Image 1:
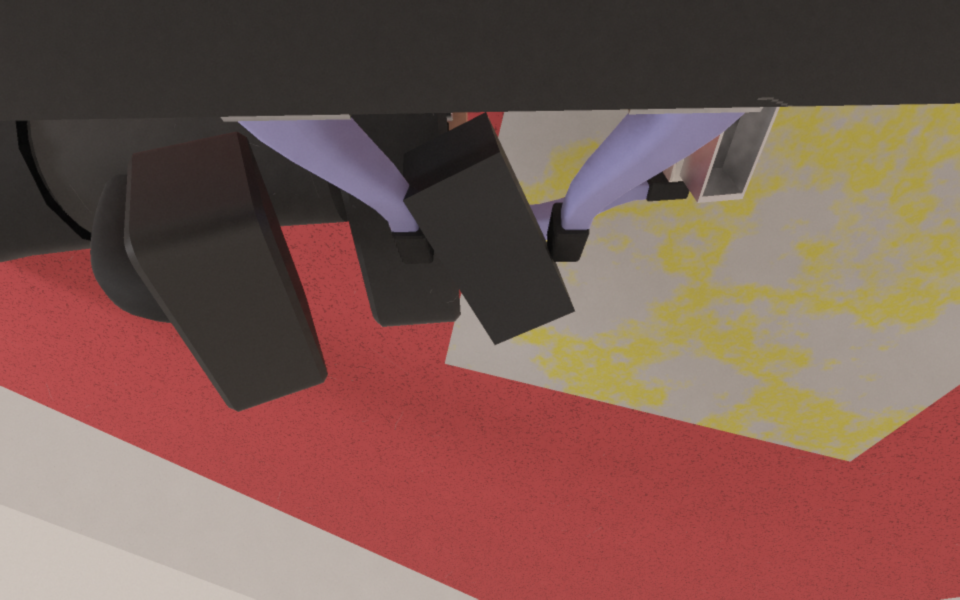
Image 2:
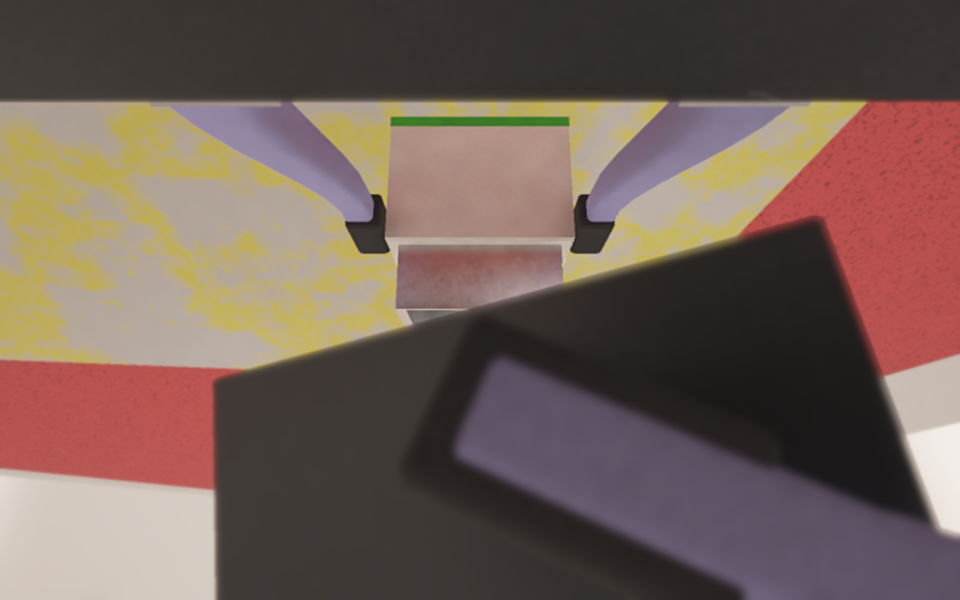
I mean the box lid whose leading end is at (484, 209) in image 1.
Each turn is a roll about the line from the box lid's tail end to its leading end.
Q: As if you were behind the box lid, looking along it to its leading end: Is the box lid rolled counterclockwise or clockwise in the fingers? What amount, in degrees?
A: counterclockwise, 24.1°
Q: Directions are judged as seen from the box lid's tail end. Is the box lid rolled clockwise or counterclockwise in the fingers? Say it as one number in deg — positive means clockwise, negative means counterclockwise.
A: -24.1
